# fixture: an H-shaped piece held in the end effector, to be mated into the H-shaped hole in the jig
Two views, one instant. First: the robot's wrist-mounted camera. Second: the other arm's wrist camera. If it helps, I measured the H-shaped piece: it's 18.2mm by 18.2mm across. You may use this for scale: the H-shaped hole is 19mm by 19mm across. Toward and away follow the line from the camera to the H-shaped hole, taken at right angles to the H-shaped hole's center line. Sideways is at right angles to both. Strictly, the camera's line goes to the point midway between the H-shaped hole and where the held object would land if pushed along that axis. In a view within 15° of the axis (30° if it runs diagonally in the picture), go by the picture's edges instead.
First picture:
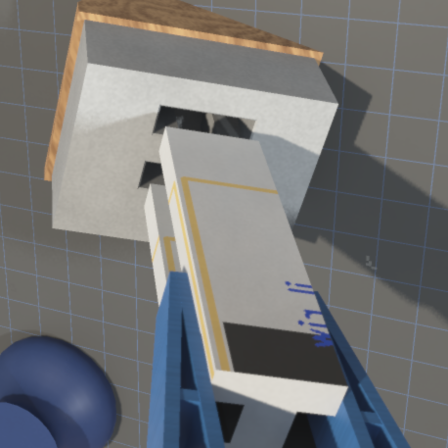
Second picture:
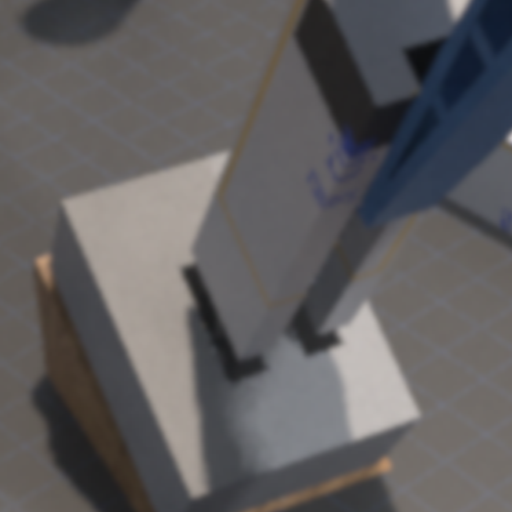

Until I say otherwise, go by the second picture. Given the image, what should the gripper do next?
It's lined up and straight, so guide it straight in.
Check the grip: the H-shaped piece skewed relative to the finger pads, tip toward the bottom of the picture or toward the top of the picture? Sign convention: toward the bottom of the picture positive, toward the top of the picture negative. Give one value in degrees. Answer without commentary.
0
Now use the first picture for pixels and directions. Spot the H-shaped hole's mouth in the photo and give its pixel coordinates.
(196, 155)
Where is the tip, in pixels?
(200, 174)
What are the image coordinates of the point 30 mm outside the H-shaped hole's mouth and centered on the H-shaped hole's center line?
(218, 245)
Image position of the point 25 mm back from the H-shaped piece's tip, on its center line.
(219, 251)
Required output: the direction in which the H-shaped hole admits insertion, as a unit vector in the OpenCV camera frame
[-0.02, -0.52, 0.85]
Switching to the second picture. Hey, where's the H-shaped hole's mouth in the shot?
(262, 306)
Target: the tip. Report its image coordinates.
(270, 287)
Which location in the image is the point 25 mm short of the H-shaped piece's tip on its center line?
(316, 201)
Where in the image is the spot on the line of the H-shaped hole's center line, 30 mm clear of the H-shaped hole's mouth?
(314, 207)
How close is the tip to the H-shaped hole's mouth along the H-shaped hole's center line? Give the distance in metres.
0.0066 m
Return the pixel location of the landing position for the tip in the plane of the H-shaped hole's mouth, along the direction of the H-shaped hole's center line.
(260, 307)
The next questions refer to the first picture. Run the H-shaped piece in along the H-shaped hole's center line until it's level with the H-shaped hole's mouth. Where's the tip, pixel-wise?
(196, 156)
